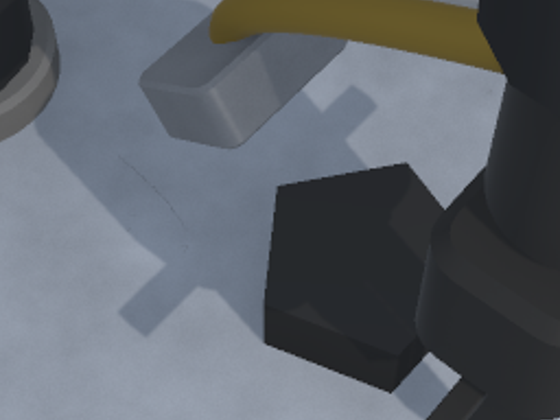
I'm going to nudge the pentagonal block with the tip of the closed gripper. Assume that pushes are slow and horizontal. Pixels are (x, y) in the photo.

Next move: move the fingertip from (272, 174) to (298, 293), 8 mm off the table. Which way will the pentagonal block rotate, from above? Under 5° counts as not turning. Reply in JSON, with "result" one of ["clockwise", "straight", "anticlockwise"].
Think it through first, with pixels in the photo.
In the photo, it goes mostly down.
The center of mass is at (363, 272). Projected to the push's height, it's at (362, 282).
The push's line passes left of the center of mass.
Pushing down, left of the center of mass, turns it counterclockwise.
Answer: {"result": "anticlockwise"}
